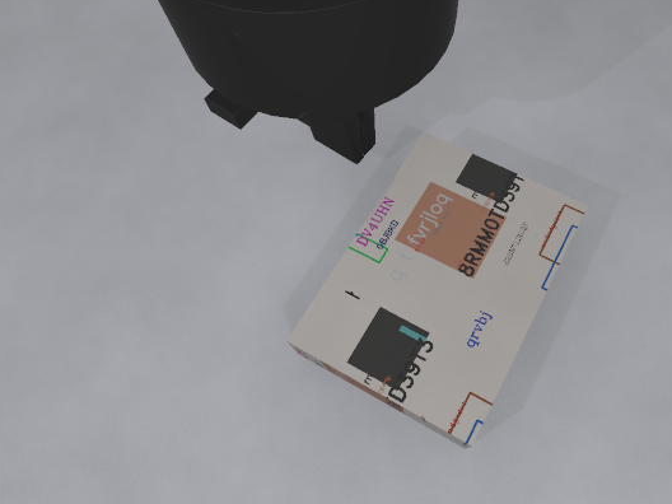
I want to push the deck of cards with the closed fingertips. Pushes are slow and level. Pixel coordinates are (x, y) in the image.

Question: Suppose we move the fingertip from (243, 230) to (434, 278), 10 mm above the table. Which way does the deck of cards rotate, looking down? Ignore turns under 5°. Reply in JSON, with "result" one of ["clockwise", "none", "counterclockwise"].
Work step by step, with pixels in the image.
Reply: In the image, it goes mostly right.
The center of mass is at (443, 280).
The push's line passes through the center of mass.
Pushing right, through the center of mass, slides it with almost no turn.
Answer: {"result": "none"}
